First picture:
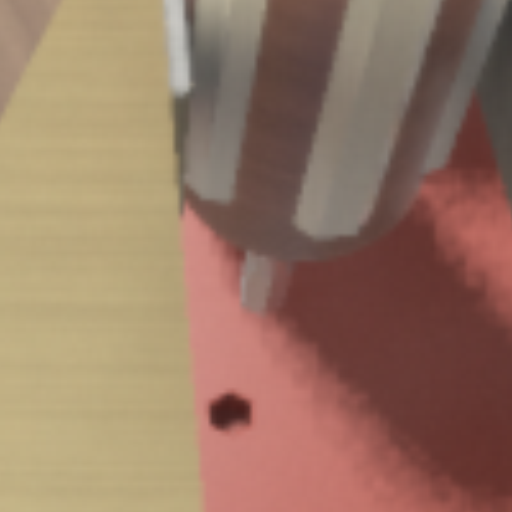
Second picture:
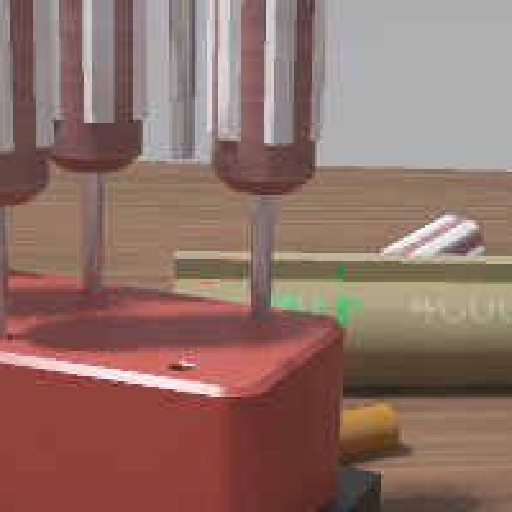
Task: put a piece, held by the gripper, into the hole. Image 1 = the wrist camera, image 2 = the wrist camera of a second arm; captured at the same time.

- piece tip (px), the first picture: [261, 296]
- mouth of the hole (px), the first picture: [231, 413]
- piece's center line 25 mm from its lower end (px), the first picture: [287, 185]
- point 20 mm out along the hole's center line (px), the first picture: [246, 354]
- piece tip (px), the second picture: [182, 157]
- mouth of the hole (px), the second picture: [181, 366]
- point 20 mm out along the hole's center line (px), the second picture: [181, 253]
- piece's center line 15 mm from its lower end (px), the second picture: [182, 64]
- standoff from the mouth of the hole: 36.2 mm
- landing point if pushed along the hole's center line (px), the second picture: [180, 366]
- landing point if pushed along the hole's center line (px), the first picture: [231, 412]

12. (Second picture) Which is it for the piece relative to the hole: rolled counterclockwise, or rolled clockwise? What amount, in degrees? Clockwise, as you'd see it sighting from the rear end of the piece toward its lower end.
Can't tell exactly from this view: somewhere between 26° clockwise and 4° counterclockwise. A closer look or another angle would help.

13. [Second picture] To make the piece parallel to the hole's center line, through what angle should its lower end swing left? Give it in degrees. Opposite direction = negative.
0

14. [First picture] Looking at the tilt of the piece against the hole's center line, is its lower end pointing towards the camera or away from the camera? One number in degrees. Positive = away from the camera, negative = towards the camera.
0
